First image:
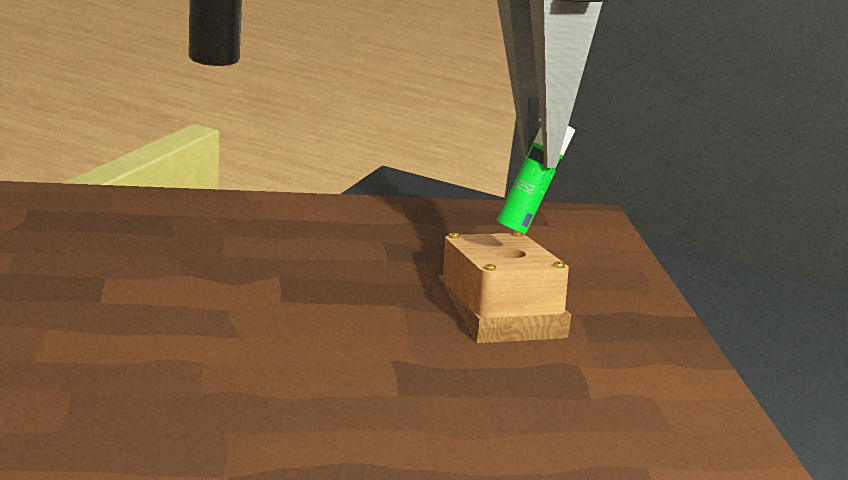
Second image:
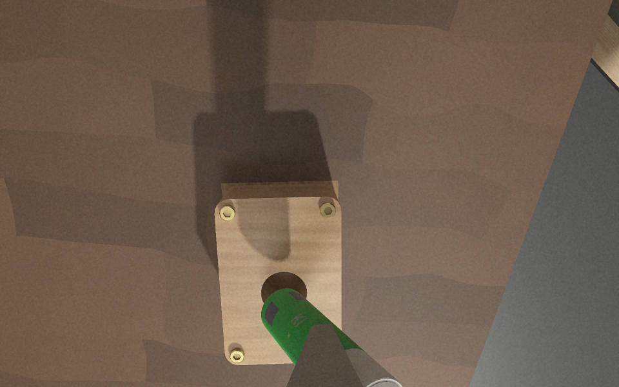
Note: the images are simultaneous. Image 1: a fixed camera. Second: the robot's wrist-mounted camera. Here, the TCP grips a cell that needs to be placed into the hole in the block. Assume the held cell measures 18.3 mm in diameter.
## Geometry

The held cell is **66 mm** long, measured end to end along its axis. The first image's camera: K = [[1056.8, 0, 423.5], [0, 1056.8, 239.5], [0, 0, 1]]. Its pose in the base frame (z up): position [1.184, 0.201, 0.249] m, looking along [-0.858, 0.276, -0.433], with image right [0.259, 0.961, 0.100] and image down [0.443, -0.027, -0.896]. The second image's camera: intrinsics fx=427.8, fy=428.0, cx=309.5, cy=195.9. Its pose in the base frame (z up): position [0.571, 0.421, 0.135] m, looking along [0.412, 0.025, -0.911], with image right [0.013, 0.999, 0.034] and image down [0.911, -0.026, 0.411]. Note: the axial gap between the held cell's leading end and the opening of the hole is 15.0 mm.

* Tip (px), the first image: (510, 227)
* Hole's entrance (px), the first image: (509, 253)
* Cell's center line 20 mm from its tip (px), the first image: (526, 195)
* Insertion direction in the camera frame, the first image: [-0.05, 0.96, 0.26]
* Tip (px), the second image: (282, 310)
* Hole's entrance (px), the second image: (284, 293)
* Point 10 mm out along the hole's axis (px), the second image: (283, 304)
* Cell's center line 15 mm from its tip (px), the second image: (298, 327)
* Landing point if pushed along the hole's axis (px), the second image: (284, 293)
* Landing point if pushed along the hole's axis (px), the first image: (508, 253)
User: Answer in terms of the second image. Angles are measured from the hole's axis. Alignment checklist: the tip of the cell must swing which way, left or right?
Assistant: right
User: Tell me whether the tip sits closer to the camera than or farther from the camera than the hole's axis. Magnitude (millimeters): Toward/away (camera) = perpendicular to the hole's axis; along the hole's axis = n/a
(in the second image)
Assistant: 0 mm
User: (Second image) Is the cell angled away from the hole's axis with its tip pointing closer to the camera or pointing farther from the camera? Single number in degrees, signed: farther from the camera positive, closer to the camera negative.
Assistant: 5
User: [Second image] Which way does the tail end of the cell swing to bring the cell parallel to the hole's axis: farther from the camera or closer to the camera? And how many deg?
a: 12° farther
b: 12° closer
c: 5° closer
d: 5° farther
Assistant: d
